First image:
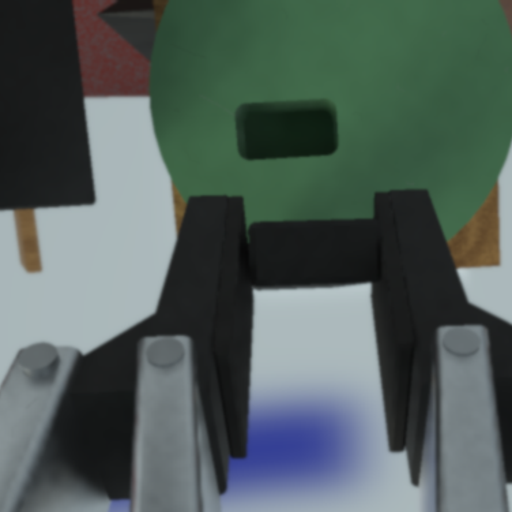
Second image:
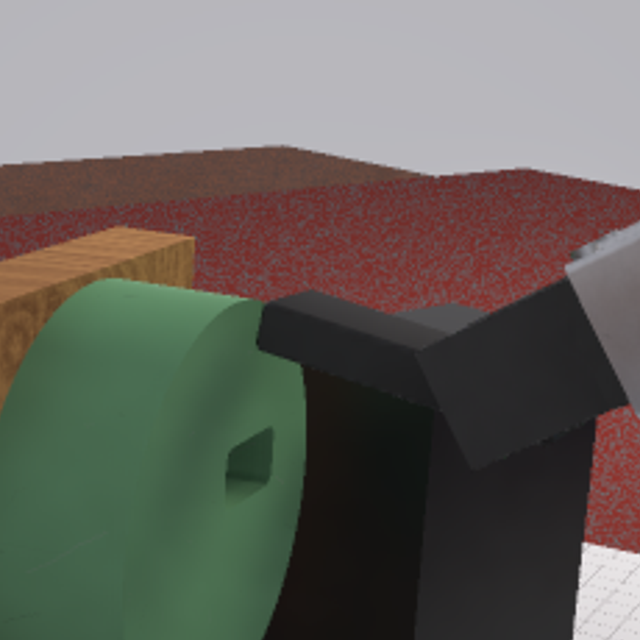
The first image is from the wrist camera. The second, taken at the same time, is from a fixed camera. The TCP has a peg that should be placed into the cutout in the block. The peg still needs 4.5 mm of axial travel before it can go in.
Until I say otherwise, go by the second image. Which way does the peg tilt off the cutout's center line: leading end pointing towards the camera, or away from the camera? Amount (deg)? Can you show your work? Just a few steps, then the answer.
Leading end at (281, 317)
20 mm back along its center line: (377, 349)
If it were straight, that would be at (382, 333)
The difference has a component of 1.3 px towards the camera
At about 1.74 px/mm, that's 1.3 / 1.74 = 0.7 mm
Its rear end leans asin(0.7 / 20) = 2° that way, so its leading end points away from the camera
Answer: 2° away
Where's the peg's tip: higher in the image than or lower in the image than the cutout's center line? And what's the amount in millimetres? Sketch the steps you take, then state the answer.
Leading end at (281, 317), cutout at (249, 467)
Gap along the axis ≈ 4.5 mm
Pushed straight in, it lands at (259, 314)
Its miss has a component of 152.7 px up in the image
Scale that way ≈ 5.3 px/mm
Offset = 152.7 / 5.3 = 28.8 mm
Answer: 28.8 mm higher
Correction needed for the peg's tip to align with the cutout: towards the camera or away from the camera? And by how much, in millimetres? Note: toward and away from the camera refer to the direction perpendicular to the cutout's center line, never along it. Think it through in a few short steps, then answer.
Leading end at (281, 317), cutout at (249, 467)
Gap along the axis ≈ 4.5 mm
Pushed straight in, it lands at (259, 314)
Its miss has a component of 16.6 px towards the camera
Scale that way ≈ 1.97 px/mm
Offset = 16.6 / 1.97 = 8.4 mm
Answer: 8.4 mm away
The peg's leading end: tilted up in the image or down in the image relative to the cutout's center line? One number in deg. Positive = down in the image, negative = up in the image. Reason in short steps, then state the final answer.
Leading end at (281, 317)
20 mm back along its center line: (377, 349)
If it were straight, that would be at (382, 333)
The difference has a component of 16.4 px down in the image
At about 5.49 px/mm, that's 16.4 / 5.49 = 3.0 mm
Its rear end leans asin(3.0 / 20) = 9° that way, so its leading end points up in the image
Answer: -9
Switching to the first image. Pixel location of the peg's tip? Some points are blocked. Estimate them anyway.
(295, 267)
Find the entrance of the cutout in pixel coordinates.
(286, 129)
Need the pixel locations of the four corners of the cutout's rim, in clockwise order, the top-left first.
(233, 103), (335, 97), (339, 154), (238, 161)
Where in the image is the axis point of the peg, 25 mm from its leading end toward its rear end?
(302, 262)
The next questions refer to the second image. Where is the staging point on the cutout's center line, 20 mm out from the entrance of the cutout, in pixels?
(347, 485)
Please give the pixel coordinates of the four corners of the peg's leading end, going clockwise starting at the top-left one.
(263, 304), (306, 292), (298, 329), (255, 343)
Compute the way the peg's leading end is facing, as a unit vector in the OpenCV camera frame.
[-0.87, -0.30, 0.38]
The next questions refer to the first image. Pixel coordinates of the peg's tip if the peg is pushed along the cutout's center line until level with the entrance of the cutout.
(296, 265)
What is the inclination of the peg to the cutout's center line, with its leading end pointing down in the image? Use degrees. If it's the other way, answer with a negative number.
+8
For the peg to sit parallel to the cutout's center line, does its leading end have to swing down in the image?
no
